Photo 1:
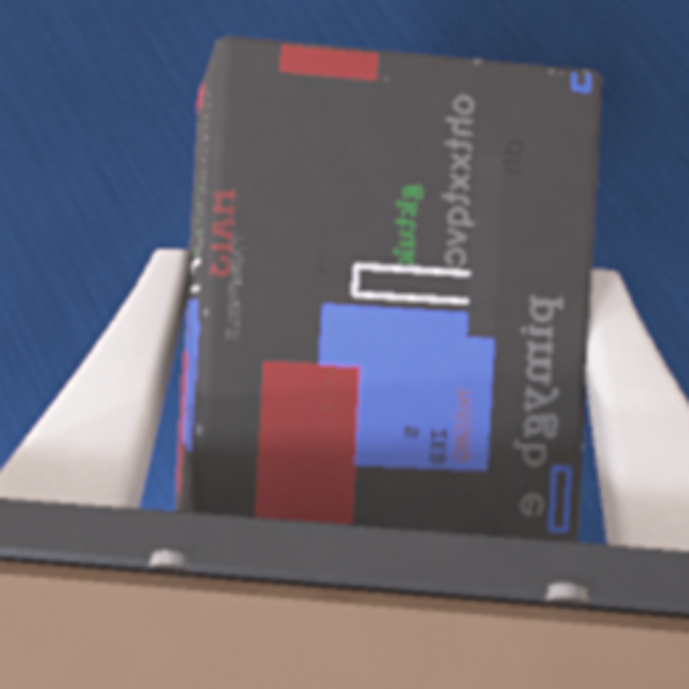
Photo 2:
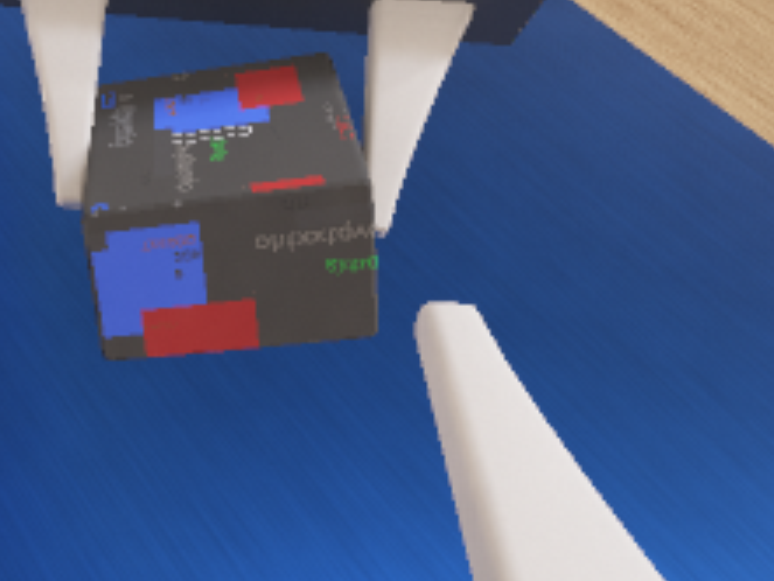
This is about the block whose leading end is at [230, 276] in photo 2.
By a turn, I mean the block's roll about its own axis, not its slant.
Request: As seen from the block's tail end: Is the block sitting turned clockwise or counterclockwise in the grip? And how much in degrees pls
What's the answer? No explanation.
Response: clockwise, 14°
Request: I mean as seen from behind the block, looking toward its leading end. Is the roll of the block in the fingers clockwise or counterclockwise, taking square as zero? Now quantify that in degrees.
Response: clockwise, 14°
